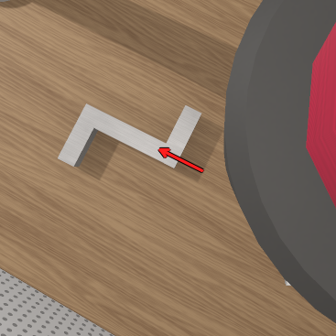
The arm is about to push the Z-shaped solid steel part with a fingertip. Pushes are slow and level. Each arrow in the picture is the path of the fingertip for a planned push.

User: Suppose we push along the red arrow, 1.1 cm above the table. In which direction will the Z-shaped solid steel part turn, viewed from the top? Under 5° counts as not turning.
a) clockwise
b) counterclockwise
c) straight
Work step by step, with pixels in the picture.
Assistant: The push goes from (202, 170) to (160, 149).
In the picture, it goes mostly left.
The center of mass is at (131, 136).
The push's line passes through the center of mass.
Pushing left, through the center of mass, slides it with almost no turn.
Answer: c
